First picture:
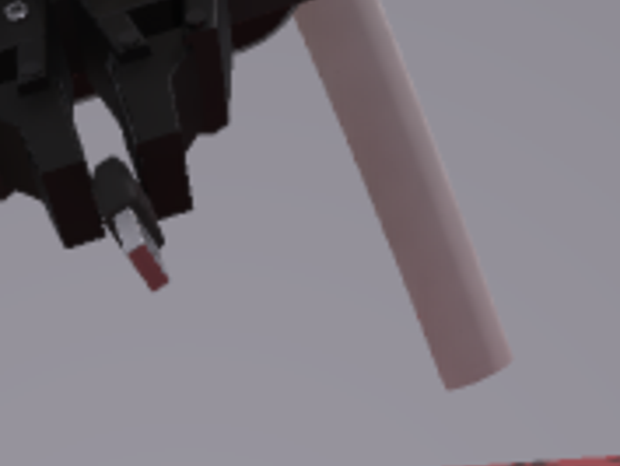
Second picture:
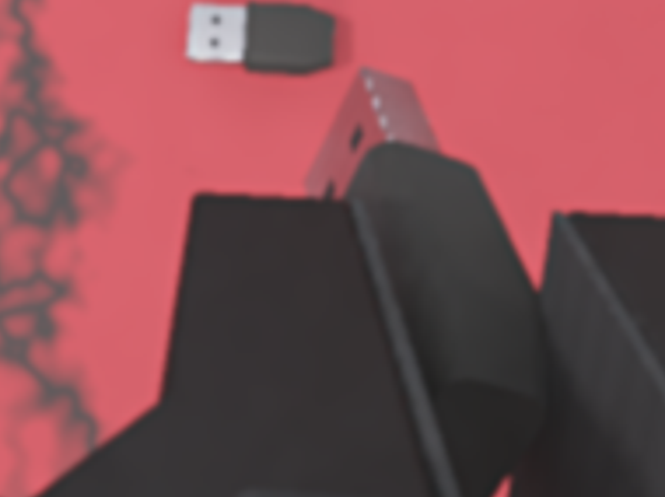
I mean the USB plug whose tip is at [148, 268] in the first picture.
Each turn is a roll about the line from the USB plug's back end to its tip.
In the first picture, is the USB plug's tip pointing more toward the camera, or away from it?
toward
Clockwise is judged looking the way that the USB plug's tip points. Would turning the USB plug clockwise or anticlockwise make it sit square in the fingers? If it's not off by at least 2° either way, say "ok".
anticlockwise
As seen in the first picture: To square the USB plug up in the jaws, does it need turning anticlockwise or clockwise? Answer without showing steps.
clockwise
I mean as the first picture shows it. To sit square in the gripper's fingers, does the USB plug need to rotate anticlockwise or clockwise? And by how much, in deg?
17° clockwise
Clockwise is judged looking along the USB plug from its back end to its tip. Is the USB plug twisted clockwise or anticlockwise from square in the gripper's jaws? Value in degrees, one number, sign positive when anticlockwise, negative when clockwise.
-17
